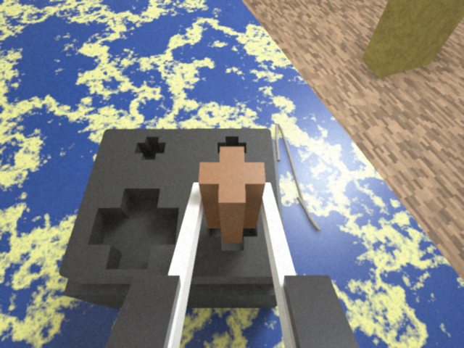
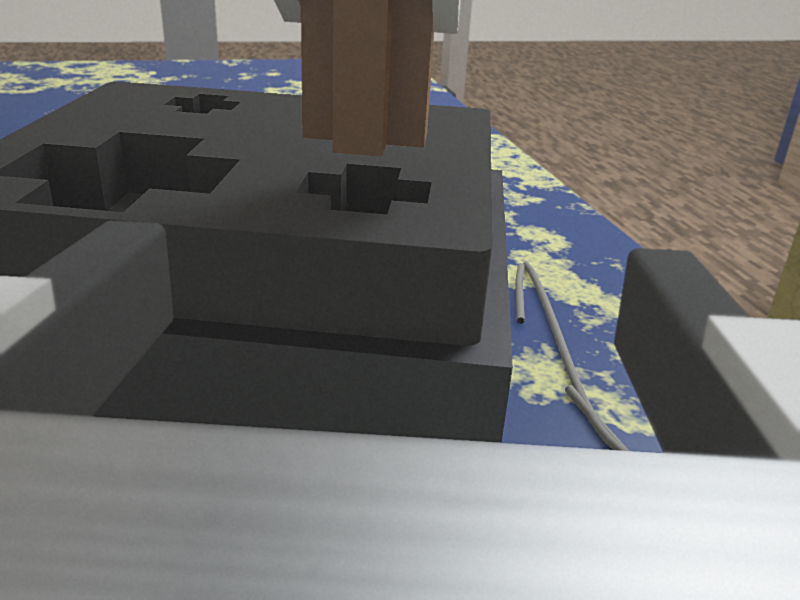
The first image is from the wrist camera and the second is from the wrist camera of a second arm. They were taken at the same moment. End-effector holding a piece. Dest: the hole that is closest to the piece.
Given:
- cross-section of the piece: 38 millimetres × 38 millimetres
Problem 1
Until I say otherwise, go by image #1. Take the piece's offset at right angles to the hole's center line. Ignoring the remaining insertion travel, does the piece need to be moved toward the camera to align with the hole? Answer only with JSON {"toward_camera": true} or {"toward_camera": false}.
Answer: {"toward_camera": false}

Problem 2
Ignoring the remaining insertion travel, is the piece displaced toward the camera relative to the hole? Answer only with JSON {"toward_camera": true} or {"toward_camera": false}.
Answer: {"toward_camera": true}

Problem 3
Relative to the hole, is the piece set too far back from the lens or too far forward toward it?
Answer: Too far forward toward the lens, 1.8 mm.
